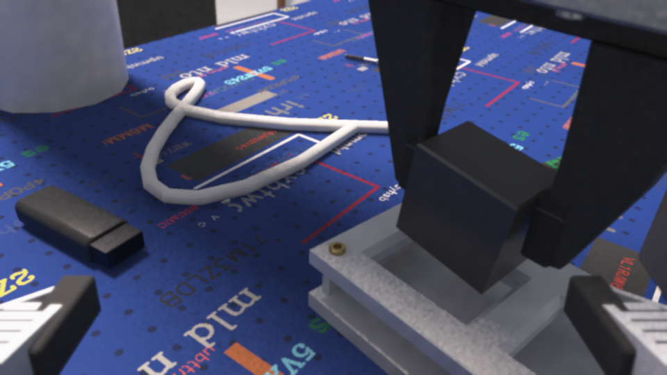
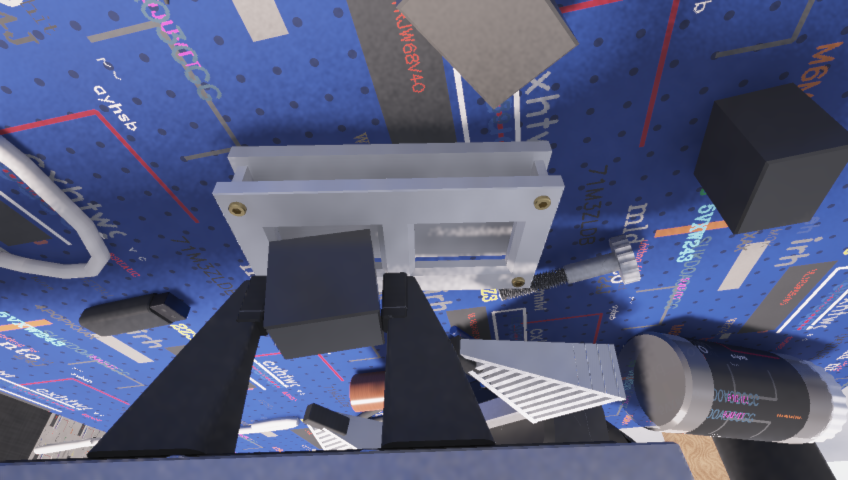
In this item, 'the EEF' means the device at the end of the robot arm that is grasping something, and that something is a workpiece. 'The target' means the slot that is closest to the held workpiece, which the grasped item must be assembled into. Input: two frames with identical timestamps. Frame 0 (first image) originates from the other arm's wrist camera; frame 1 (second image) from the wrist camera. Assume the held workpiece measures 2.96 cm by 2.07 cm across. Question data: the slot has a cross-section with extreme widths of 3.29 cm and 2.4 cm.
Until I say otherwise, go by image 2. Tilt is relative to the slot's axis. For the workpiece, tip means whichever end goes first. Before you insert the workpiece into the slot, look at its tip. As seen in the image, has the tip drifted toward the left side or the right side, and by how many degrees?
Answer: The left side, 8.3 degrees

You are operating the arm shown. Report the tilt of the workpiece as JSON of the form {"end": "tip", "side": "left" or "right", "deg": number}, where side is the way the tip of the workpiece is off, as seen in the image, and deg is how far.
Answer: {"end": "tip", "side": "left", "deg": 8.3}

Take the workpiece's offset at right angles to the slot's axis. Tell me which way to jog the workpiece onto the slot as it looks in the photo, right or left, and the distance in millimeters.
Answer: Right, 1.3 millimeters

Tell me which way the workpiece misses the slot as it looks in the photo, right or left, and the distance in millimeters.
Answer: Left, 1.3 millimeters

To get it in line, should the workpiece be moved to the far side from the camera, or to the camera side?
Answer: To the far side from the camera, 5.4 mm.
